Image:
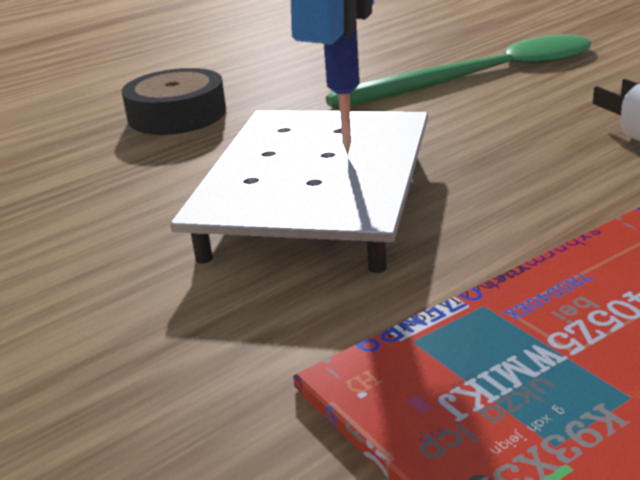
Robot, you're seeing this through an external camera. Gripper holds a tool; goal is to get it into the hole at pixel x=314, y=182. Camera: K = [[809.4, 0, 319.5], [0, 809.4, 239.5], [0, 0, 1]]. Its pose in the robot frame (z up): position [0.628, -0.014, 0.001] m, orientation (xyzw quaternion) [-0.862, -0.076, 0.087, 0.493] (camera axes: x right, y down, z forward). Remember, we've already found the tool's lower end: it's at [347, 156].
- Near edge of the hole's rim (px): [314, 186]

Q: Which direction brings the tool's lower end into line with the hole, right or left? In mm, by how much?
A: Left, 10.4 mm

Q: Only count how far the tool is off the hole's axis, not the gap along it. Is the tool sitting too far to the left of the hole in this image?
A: No

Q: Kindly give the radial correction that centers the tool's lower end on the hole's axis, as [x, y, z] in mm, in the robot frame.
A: [-6.3, -17.9, 0.0]
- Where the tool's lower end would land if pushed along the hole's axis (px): [347, 156]
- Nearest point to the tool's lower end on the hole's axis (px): [314, 182]

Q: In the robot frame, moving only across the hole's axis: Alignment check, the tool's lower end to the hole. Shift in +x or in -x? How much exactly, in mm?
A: -x, 6.3 mm
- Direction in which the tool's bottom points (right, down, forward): [0.08, 0.86, 0.50]

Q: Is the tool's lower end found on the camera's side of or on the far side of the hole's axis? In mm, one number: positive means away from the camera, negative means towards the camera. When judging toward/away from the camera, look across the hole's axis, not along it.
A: 15.9

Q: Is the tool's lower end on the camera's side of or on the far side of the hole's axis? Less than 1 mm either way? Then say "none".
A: Far side
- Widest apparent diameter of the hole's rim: 18 px
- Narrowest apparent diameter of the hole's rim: 8 px
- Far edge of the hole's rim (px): [314, 178]

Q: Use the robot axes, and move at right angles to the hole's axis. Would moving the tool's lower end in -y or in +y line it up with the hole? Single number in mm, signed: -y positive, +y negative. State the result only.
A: 17.9

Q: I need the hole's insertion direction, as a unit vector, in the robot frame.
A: [0.00, 0.00, -1.00]

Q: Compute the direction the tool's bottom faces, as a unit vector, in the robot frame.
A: [0.00, 0.00, -1.00]
